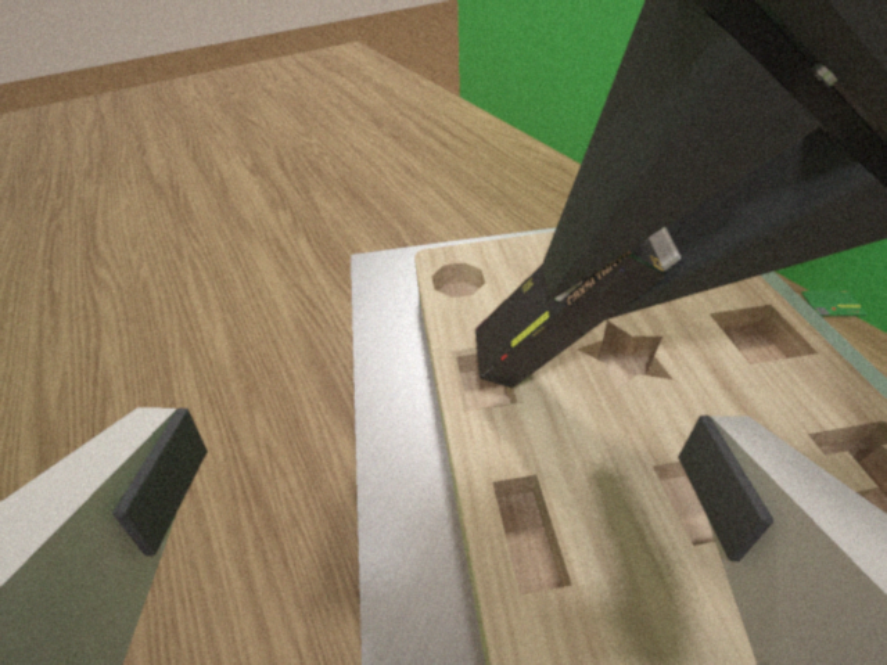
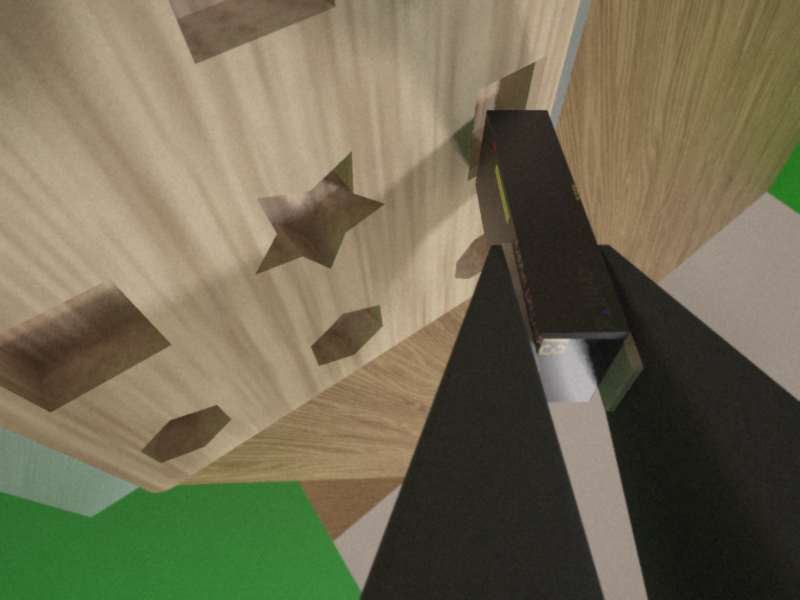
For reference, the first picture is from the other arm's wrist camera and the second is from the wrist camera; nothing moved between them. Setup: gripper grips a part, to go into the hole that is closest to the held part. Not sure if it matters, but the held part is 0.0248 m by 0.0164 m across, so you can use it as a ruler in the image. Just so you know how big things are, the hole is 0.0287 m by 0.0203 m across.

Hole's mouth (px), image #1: x=485, y=375
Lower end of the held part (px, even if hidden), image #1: x=492, y=359
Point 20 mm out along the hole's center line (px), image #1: x=486, y=343
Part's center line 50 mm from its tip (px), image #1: x=577, y=286
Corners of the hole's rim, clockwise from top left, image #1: x=455, y=353, x=500, y=347, x=518, y=399, x=468, y=407
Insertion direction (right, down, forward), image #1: [0.05, 0.69, 0.72]
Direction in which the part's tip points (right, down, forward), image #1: [-0.52, 0.54, 0.66]
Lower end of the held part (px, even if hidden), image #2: x=508, y=148
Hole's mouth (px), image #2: x=504, y=122
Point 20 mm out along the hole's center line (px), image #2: x=552, y=163
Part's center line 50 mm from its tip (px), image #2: x=542, y=277
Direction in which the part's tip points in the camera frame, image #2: [-0.03, -0.77, 0.64]
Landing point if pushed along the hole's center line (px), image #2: x=494, y=136
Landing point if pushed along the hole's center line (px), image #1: x=491, y=368

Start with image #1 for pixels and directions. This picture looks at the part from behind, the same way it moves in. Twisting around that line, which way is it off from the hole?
Clockwise.

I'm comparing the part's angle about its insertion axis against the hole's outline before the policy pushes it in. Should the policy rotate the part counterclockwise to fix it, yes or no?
Yes.

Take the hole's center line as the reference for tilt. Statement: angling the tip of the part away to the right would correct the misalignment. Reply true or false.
true

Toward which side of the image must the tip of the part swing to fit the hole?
Right

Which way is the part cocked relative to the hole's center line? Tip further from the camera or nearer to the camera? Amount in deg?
Further, 1°

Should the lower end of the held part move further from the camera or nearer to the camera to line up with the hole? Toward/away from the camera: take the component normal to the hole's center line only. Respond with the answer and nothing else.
Nearer

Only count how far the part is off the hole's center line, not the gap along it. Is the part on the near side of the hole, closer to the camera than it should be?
No
